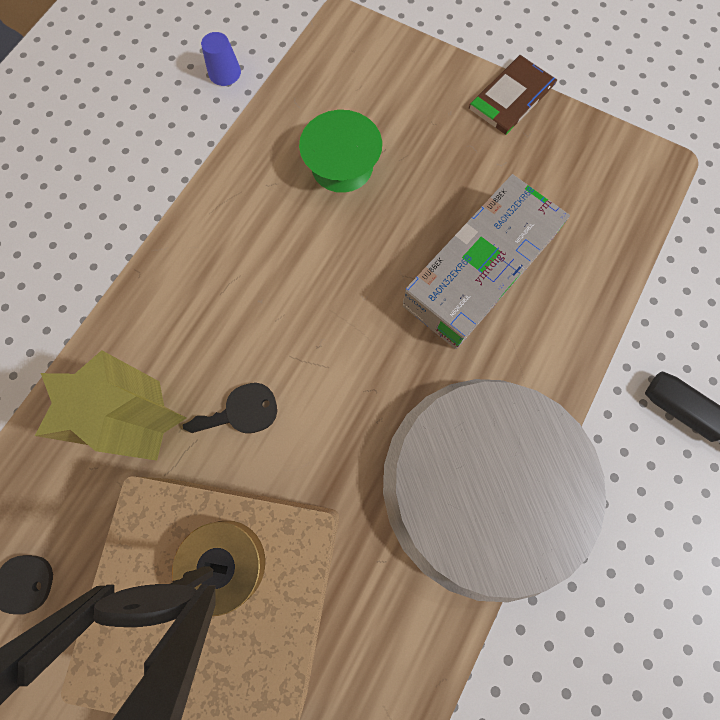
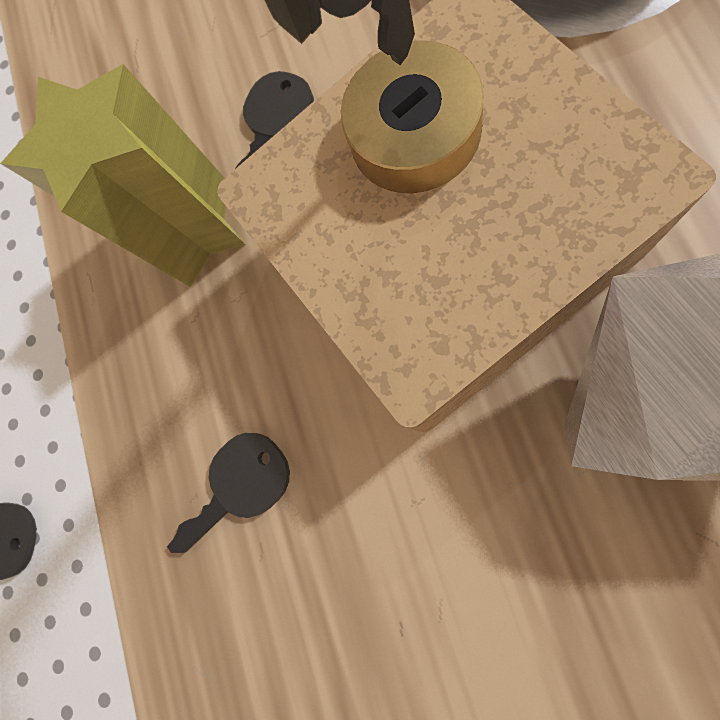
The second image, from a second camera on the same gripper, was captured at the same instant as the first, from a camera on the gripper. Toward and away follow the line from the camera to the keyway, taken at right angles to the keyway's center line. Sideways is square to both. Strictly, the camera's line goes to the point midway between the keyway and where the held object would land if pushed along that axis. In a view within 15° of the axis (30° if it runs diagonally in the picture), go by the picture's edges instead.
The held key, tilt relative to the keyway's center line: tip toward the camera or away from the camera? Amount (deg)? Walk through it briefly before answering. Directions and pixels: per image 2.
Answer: Tip at (399, 57)
10 mm back along its center line: (392, 24)
If it were straight, that would be at (392, 13)
The difference has a component of 8.9 px toward the camera
At about 4.85 px/mm, that's 8.9 / 4.85 = 1.8 mm
Its back end leans asin(1.8 / 10) = 10° that way, so its tip points away from the camera
=> 10° away
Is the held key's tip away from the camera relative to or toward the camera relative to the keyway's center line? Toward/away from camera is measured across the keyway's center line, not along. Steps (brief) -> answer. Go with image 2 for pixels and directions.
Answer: Image 2: tip at (399, 57), keyway at (409, 102)
Image 1: tip at (206, 569), keyway at (215, 568)
Let g be the gap along the axis, d the offset away from image 2's camera, and s the offset to the right in image 2
s ≈ -0.6 mm
In image 2 it looks 8.0 mm out along the axis: 0.61 g + 0.79 d = 8.0
In image 1 it looks 2.8 mm out along the axis: 0.3 g - 0.88 d - 0.36 s = 2.8
Solving: g = 11.7 mm, d = 1.1 mm
=> away
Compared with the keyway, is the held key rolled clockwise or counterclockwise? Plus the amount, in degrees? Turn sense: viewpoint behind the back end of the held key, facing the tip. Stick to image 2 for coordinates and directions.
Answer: 10° counterclockwise
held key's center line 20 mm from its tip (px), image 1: (174, 588)
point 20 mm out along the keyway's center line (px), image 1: (197, 577)
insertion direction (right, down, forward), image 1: [0.00, 0.26, 0.97]
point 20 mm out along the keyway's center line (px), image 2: (398, 26)
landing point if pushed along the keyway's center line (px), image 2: (406, 99)
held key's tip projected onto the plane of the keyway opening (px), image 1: (216, 564)
